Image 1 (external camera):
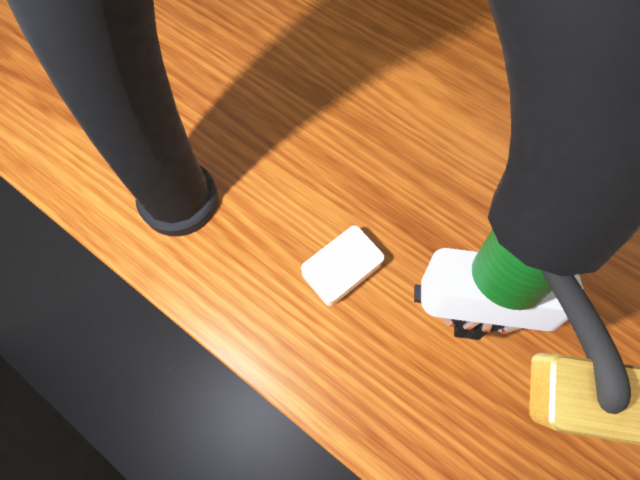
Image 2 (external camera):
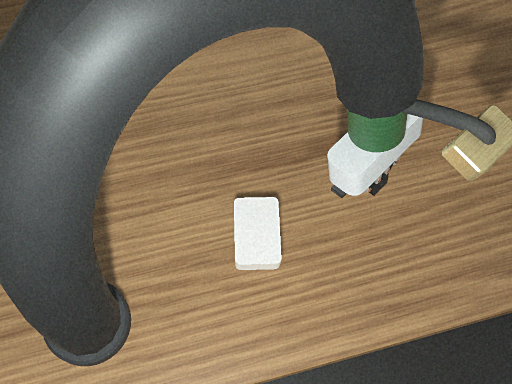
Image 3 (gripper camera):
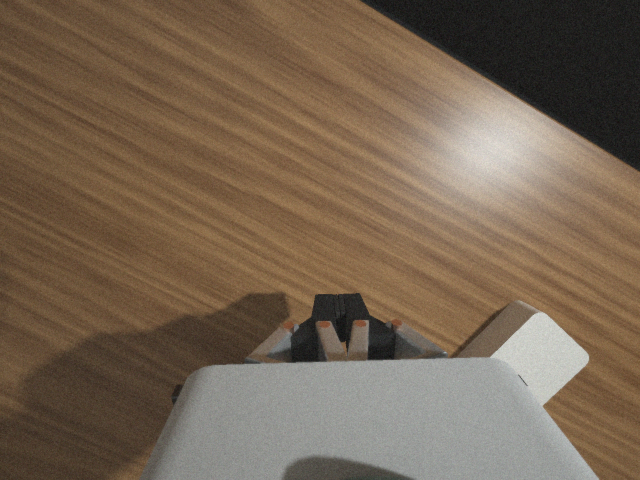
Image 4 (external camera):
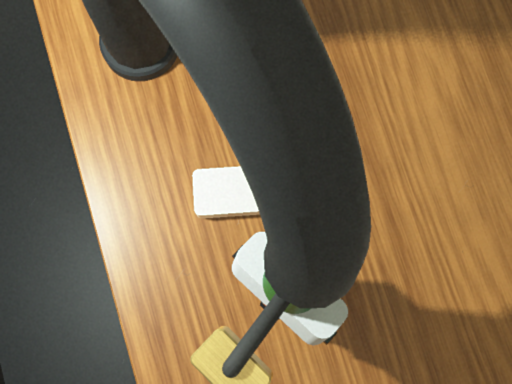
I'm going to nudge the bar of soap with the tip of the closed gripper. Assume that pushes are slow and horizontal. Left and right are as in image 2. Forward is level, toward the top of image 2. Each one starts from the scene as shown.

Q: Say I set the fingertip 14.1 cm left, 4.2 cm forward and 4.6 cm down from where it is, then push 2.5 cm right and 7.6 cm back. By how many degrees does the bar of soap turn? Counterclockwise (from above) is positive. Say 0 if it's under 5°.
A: -14

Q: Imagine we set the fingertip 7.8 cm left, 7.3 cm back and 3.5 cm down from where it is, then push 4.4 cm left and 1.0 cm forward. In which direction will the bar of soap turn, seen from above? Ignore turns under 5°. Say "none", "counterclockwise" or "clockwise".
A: clockwise

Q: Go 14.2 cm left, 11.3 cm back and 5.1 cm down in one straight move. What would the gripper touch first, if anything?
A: The bar of soap

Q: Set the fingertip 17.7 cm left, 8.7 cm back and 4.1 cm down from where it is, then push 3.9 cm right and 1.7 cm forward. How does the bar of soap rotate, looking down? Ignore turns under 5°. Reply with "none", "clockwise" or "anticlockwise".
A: anticlockwise

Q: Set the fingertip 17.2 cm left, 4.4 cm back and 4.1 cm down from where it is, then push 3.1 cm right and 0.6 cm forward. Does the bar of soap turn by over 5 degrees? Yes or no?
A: Yes

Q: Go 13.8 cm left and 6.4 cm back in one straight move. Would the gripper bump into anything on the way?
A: No.
